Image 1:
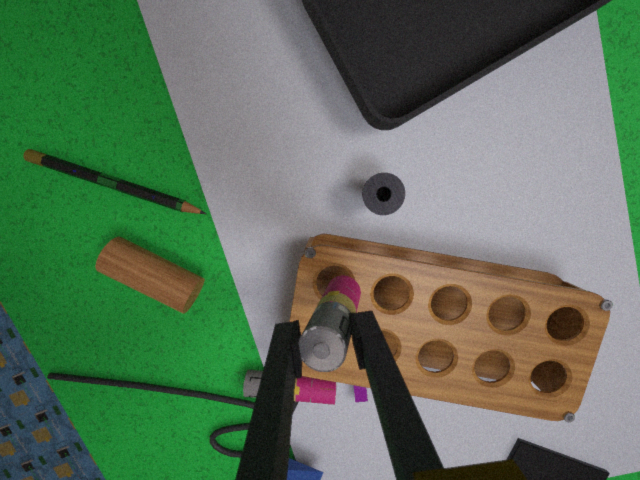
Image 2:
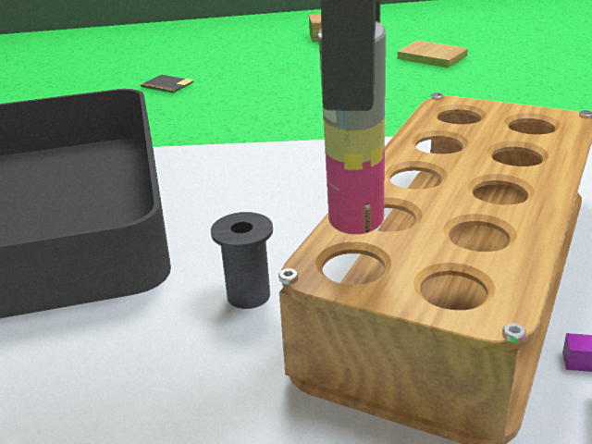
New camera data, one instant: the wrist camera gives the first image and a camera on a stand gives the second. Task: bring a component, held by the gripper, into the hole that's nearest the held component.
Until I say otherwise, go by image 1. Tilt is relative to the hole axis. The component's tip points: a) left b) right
b
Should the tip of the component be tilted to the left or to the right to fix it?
The tip should be tilted to the left.
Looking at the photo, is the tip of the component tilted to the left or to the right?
To the right.
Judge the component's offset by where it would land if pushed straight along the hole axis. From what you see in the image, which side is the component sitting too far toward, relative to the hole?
The right
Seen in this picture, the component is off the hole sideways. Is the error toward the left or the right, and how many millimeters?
Toward the right, 5.4 mm
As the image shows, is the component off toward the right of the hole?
Yes
